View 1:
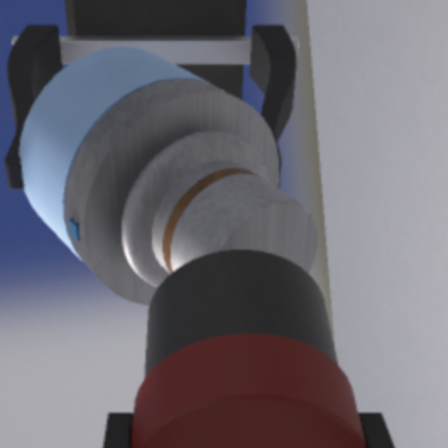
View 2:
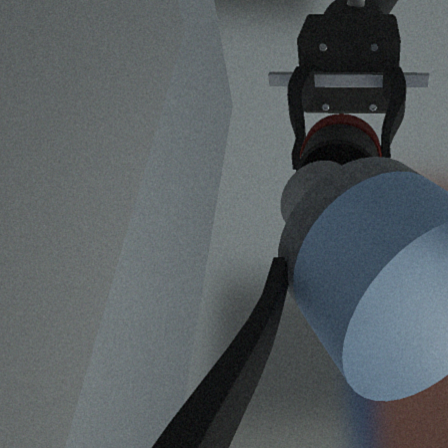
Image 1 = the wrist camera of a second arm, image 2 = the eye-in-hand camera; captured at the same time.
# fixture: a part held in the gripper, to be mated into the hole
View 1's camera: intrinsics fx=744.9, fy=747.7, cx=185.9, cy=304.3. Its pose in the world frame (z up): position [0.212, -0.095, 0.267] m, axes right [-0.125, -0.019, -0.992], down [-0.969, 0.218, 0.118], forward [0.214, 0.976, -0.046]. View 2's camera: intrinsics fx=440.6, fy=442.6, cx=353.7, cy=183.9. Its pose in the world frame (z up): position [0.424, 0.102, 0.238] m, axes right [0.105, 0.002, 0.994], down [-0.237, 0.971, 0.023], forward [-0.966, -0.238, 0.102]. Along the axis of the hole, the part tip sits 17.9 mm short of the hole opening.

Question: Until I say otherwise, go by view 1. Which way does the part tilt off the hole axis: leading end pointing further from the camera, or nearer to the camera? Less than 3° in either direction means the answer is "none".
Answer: none
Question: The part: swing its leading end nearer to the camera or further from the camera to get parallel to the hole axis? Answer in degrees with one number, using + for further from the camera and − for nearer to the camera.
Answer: 0
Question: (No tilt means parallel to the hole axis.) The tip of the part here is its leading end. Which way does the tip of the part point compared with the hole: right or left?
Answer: Right
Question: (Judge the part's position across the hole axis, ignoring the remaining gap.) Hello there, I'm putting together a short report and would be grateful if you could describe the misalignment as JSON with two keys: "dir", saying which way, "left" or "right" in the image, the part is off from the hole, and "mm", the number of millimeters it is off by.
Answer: {"dir": "right", "mm": 7.3}
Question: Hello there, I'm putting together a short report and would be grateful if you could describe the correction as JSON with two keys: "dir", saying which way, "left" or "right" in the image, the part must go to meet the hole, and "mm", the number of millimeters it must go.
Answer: {"dir": "left", "mm": 7.3}
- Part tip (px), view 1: [265, 265]
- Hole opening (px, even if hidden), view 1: [236, 321]
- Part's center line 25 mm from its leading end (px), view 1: [204, 218]
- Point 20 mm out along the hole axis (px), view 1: [232, 261]
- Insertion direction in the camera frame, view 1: [0.00, 0.65, -0.76]
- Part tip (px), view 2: [316, 196]
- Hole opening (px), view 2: [337, 180]
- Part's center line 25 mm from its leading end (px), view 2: [347, 226]
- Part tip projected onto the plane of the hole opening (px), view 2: [320, 179]
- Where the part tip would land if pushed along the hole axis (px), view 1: [272, 319]
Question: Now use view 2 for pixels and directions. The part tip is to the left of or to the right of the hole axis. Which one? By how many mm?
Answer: Left, 7.2 mm
